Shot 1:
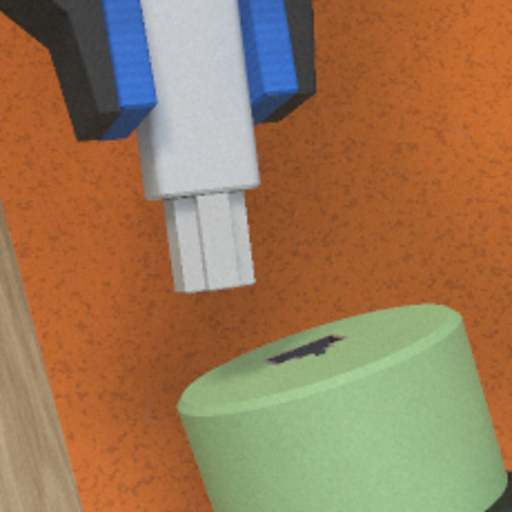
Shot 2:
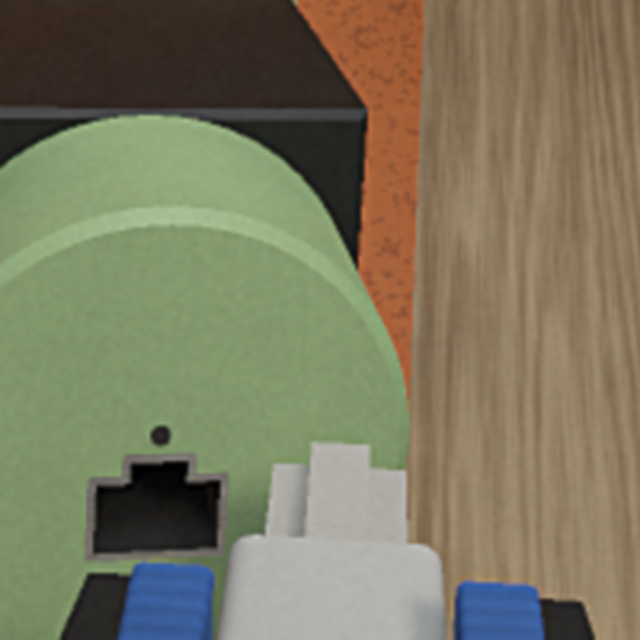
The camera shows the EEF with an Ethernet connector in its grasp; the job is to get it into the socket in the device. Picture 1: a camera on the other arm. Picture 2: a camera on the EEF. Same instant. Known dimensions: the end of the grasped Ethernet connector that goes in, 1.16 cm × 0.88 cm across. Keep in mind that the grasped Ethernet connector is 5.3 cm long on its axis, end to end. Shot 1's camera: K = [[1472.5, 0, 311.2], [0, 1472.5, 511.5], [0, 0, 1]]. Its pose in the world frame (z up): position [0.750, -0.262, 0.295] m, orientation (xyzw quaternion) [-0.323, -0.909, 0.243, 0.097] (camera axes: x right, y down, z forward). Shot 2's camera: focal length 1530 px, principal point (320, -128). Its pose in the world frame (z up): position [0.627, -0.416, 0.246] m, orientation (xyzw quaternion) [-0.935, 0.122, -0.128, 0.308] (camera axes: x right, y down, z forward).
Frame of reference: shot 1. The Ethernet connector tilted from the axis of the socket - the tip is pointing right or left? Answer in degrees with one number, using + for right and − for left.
-11.3

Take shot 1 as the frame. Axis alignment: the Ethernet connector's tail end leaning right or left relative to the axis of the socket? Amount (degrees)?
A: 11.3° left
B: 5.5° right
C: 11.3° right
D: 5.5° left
C

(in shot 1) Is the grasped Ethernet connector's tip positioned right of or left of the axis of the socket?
Left

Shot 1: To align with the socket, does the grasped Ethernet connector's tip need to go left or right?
Right

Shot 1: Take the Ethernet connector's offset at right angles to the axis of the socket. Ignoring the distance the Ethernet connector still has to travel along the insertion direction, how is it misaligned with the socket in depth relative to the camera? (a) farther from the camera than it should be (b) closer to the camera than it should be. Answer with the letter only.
b

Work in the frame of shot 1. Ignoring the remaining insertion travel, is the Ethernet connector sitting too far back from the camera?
No.

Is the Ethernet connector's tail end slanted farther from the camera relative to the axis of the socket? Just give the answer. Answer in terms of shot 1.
Yes

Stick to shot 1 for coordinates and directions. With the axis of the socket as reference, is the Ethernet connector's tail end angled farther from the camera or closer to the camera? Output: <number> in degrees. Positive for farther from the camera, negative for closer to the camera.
4.6

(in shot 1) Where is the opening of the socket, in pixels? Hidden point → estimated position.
(304, 349)

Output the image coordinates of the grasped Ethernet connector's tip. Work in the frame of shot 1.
(214, 288)

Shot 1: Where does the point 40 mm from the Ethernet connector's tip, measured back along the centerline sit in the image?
(181, 31)

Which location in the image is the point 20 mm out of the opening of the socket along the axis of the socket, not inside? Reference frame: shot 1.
(268, 239)

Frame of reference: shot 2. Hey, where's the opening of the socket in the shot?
(157, 517)

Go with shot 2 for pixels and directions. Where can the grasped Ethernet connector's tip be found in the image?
(338, 499)

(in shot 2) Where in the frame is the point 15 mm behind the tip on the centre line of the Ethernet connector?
(333, 607)

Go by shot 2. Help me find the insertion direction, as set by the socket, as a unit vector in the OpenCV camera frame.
[-0.17, -0.15, 0.97]

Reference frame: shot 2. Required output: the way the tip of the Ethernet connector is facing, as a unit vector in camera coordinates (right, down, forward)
[0.04, -0.16, 0.99]

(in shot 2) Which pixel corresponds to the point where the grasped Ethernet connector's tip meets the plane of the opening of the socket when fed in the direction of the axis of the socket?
(306, 407)

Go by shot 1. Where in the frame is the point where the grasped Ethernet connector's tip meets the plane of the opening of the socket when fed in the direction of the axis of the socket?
(247, 385)
